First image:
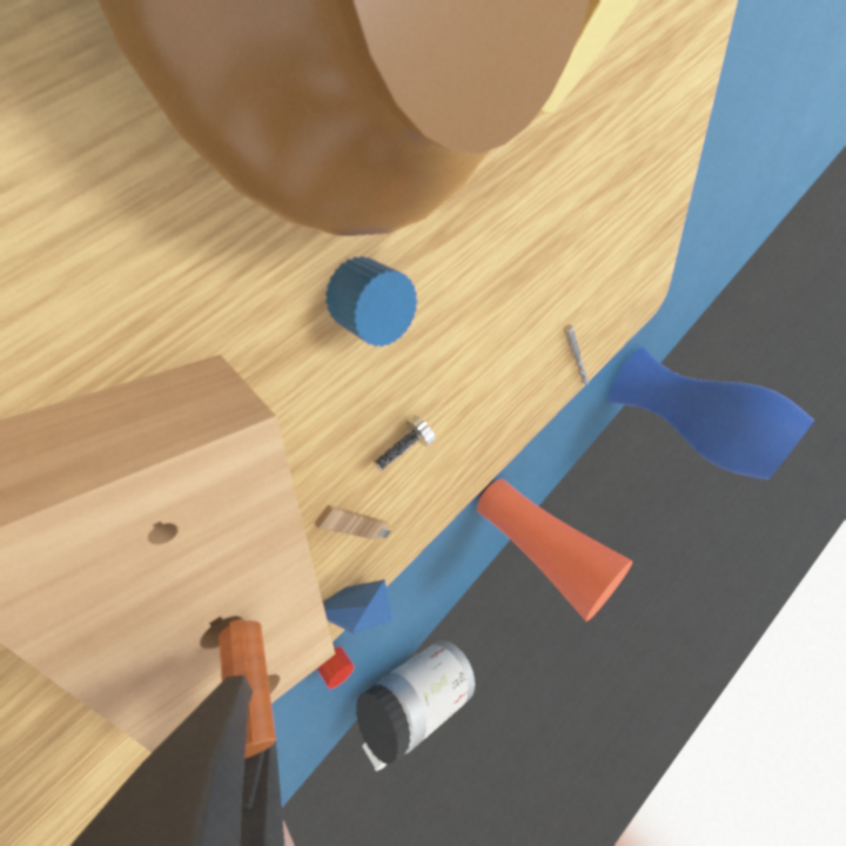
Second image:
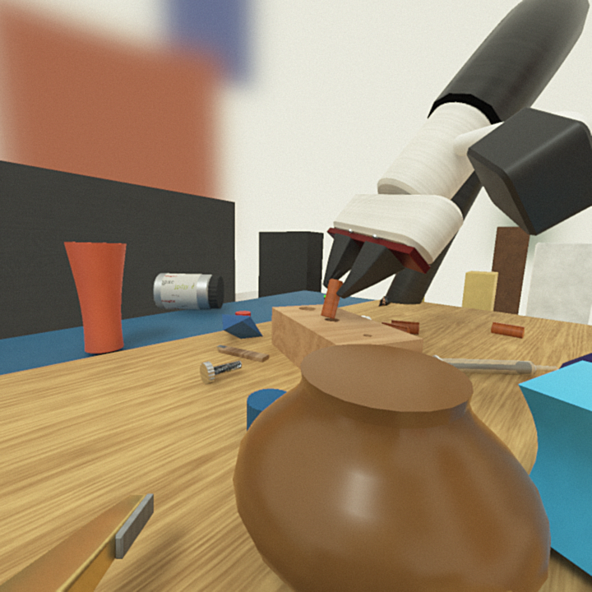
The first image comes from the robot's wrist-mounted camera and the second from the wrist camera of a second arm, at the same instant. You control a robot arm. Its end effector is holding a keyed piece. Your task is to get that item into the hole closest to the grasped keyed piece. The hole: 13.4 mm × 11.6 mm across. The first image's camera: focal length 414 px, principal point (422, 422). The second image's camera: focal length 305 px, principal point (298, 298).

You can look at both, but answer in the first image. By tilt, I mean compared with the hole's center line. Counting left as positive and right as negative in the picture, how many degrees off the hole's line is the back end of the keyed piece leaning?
18°

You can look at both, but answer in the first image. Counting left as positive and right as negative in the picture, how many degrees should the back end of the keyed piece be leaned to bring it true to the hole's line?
-18°

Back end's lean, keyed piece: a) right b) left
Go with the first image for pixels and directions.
b

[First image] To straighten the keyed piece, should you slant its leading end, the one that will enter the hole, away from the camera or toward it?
away

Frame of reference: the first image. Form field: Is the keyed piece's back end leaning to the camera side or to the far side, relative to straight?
The back end leans 8° to the far side.

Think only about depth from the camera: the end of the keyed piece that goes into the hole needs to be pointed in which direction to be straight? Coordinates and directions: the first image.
Away from the camera

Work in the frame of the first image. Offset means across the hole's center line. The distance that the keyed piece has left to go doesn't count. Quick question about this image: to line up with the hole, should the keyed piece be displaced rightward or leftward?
It should be displaced leftward.

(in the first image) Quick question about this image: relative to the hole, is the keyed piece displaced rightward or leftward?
It's displaced rightward.
